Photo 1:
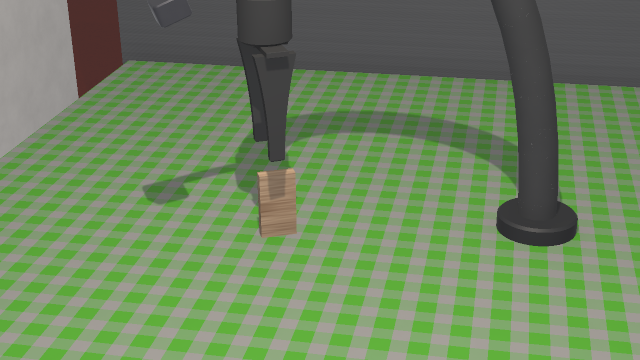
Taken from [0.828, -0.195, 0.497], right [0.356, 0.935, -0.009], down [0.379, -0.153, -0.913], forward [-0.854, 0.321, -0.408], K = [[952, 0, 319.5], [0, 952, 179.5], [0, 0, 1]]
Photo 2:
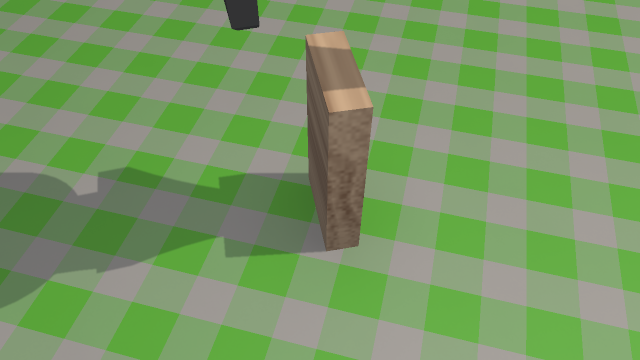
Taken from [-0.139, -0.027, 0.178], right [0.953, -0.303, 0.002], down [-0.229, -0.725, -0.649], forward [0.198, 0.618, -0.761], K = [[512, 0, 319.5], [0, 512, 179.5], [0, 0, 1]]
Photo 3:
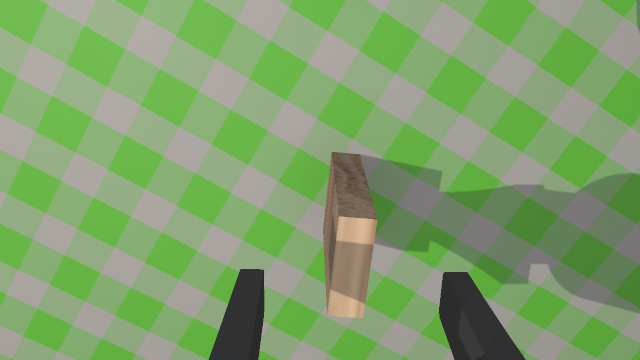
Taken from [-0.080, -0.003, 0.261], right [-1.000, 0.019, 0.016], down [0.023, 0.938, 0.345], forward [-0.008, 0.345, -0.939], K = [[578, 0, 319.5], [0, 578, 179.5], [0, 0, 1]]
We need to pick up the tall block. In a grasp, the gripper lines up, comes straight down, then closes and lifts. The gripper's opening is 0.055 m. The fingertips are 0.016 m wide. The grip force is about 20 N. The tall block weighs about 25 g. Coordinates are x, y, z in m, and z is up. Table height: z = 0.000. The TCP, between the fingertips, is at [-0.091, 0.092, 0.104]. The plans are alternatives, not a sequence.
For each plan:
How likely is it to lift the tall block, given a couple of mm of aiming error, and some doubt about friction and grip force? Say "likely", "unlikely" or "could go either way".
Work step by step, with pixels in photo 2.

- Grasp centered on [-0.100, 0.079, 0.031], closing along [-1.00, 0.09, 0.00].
Open fingertips: [256, 220] and [404, 194]
Their height above the table: 0.031 m
Way in: clear.
The fingers overlap it by 0.044 m from their tips.
Width at the pads: 0.014 m
Once gripped, the pads press on it head-on.
Weight: about 25 g
Center of mass: [334, 149], 0.019 m horizontally from the middle of where it's gripped
The pads can hold that.
Answer: likely

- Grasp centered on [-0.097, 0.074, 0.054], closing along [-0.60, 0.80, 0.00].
Open fingertips: [279, 137] and [423, 212]
Their height above the table: 0.054 m
Way in: clear.
The fingers overlap it by 0.021 m from their tips.
They only catch its edge, so the first finger pushes it aside.
Answer: unlikely

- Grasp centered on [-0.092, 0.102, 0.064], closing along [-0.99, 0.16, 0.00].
Open fingertips: [255, 98] and [414, 83]
Their height above the table: 0.064 m
Way in: clear.
The fingers overlap it by 0.011 m from their tips.
Width at the pads: 0.013 m
Once gripped, the pads press on it head-on.
Weight: about 25 g
Center of mass: [334, 149], 0.002 m horizontally from the middle of where it's gripped
The pads can hold that.
Answer: likely

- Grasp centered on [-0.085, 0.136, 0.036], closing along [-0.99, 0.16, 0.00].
Open fingertips: [260, 97] and [387, 85]
Their height above the table: 0.036 m
Way in: clear.
Between the pads: nothing. They close 0.008 m to the side of it.
Answer: unlikely

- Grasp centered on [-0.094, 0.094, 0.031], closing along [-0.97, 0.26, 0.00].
Open fingertips: [263, 175] and [406, 170]
Their height above the table: 0.031 m
Way in: clear.
The fingers overlap it by 0.045 m from their tips.
Width at the pads: 0.016 m
Once gripped, the pads press on it head-on.
Weight: about 25 g
Center of mass: [334, 149], 0.006 m horizontally from the middle of where it's gripped
The pads can hold that.
Answer: likely

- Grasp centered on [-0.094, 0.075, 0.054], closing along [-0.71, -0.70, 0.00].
Open fingertips: [314, 229] and [387, 116]
Their height above the table: 0.054 m
Way in: clear.
The fingers overlap it by 0.021 m from their tips.
They meet a corner or a slope.
That's too steep for friction to hold.
Answer: unlikely

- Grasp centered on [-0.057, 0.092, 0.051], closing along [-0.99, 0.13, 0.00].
Open fingertips: [358, 126] and [504, 108]
Their height above the table: 0.051 m
Way in: a finger hits the tall block at [364, 85].
Answer: unlikely

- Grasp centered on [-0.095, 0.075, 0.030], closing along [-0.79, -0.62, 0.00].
Open fingertips: [304, 267] and [386, 165]
Their height above the table: 0.030 m
Way in: clear.
The fingers overlap it by 0.046 m from their tips.
They meet a corner or a slope.
That's too steep for friction to hold.
Answer: unlikely
